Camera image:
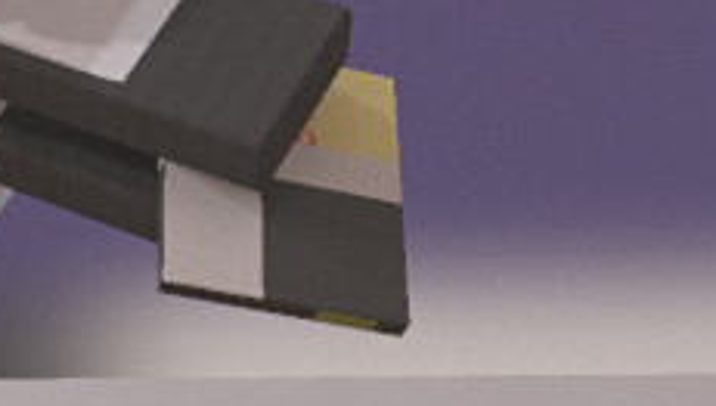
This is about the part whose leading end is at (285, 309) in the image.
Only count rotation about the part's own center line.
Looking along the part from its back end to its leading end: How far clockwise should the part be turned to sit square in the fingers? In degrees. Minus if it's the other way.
17.0

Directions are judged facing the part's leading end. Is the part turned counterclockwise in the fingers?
No

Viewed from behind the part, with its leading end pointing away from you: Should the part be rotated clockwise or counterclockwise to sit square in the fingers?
Clockwise

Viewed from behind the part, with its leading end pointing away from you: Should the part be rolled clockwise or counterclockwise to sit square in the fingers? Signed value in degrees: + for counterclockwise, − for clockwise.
-17.0
